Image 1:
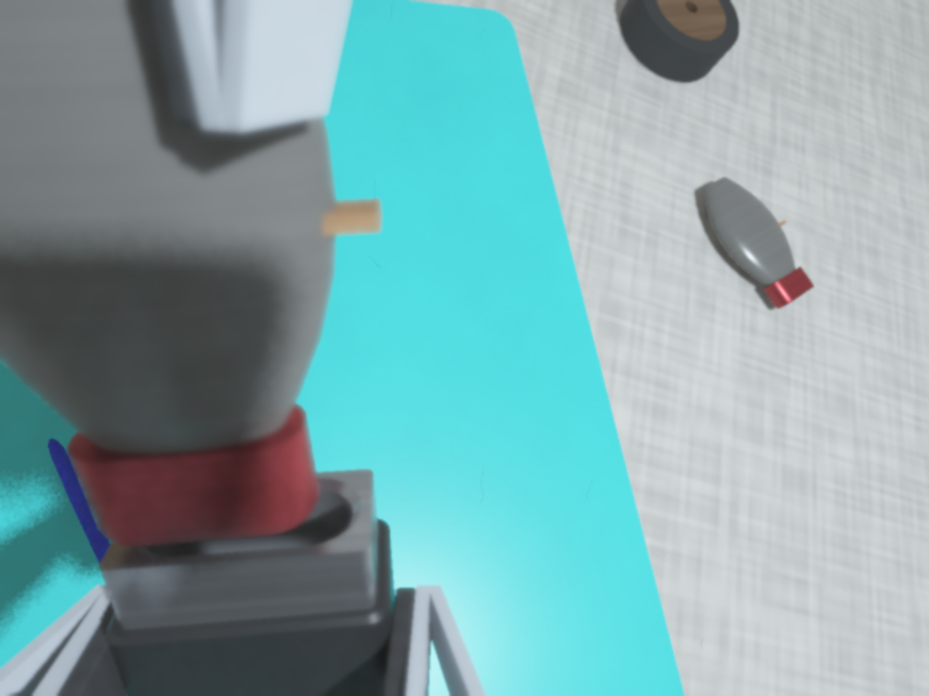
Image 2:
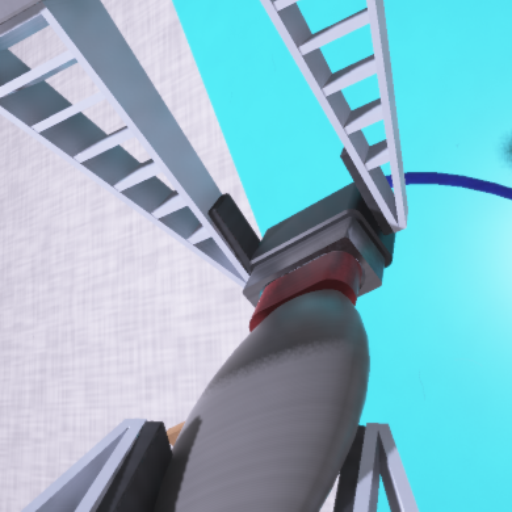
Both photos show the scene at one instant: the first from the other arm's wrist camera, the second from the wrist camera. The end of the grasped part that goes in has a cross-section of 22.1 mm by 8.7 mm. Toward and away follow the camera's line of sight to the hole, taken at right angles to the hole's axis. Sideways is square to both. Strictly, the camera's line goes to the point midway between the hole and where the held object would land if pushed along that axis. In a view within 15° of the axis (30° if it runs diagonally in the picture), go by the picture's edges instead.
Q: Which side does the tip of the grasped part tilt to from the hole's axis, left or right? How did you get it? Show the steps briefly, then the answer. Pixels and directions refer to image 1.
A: Tip at (213, 511)
30 mm back along its center line: (135, 234)
If it were straight, that would be at (148, 231)
The difference has a component of 12.6 px left
At about 13.38 px/mm, that's 12.6 / 13.38 = 0.9 mm
Its back end leans asin(0.9 / 30) = 2° that way, so its tip points right
Answer: right
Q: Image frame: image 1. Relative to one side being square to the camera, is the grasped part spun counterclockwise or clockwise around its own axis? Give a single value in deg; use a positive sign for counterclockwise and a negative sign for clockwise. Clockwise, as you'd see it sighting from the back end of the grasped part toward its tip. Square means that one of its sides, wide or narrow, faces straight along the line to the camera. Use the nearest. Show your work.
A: Across its tip, its midline runs from (111, 519) to (314, 502)
Square to the camera, that would run from (103, 548) to (310, 478)
So it's rolled about 23° clockwise
Answer: -23
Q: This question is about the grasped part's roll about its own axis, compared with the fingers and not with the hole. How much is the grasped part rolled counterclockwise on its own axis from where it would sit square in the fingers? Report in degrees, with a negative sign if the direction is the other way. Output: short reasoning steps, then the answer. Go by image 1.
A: Across its tip, its midline runs from (111, 519) to (314, 502)
Square in the fingers, that would run from (142, 485) to (293, 540)
So it's rolled about 30° counterclockwise
Answer: 30
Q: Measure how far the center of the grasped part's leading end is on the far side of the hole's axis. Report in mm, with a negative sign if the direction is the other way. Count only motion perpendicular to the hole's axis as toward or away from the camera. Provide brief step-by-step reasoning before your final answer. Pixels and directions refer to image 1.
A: Image 1: tip at (213, 511), hole at (249, 514)
Image 2: tip at (312, 282), hole at (311, 288)
Let g be the gap along the axis, d the offset away from image 1's camera, and s the offset to the right in image 1
s ≈ -3.4 mm
In image 1 it looks 1.3 mm out along the axis: 0.77 g + 0.63 d + 0.02 s = 1.3
In image 2 it looks -0.2 mm across the axis (right is positive): 0.94 d - 0.34 s = -0.2
Solving: g = 3.0 mm, d = -1.4 mm
Answer: -1.4
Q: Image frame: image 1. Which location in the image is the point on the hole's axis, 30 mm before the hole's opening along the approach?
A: (196, 254)
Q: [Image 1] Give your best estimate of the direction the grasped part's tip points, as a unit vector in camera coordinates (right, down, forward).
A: [0.03, 0.88, 0.47]
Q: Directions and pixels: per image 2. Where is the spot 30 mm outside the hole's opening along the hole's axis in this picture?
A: (274, 398)
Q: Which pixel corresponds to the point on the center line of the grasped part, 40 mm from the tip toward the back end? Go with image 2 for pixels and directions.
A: (259, 445)
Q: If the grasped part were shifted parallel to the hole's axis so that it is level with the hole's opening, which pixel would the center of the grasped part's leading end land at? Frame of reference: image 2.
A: (315, 274)
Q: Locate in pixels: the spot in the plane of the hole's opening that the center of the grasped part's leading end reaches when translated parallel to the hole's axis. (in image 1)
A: (218, 532)
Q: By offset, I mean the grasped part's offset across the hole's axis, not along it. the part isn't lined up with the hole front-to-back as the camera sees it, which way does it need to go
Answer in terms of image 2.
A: back, away from the camera
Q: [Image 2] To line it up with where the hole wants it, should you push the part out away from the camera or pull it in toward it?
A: Push out
